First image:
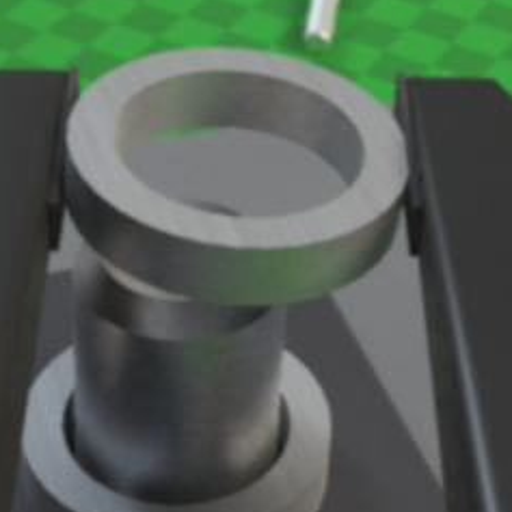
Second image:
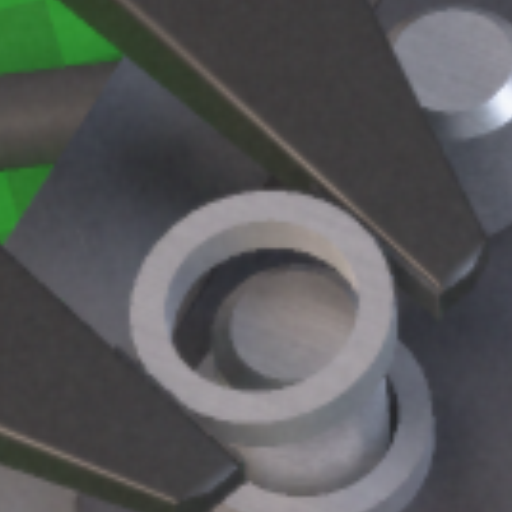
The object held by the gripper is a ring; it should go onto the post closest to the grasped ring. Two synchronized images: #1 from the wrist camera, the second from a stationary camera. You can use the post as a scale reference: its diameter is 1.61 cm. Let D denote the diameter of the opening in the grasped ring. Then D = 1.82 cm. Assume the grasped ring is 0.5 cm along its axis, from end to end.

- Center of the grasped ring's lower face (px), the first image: (232, 198)
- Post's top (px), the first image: (181, 247)
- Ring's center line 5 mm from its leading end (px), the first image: (239, 142)
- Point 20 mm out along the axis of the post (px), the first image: (187, 15)
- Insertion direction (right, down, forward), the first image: [-0.05, 0.84, 0.54]
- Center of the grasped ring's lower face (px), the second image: (268, 331)
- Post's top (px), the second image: (293, 325)
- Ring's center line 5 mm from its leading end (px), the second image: (261, 306)
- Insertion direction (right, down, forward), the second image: [-0.01, 0.54, 0.84]
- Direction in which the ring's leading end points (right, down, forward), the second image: [0.03, 0.50, 0.86]
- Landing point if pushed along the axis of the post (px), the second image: (271, 354)
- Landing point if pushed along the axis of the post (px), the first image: (230, 242)
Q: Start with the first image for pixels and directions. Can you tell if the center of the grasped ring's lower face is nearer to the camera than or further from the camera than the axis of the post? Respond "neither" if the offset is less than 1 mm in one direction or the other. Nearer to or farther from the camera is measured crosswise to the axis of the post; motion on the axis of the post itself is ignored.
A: neither
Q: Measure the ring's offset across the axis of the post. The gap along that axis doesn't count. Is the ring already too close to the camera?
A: No
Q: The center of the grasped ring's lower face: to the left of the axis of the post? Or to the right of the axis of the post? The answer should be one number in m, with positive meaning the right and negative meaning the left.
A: 0.004
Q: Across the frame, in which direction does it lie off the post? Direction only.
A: right
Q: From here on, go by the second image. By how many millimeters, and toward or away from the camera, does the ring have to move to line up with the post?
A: 3 mm away from the camera.
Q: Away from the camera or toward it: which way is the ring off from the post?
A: toward
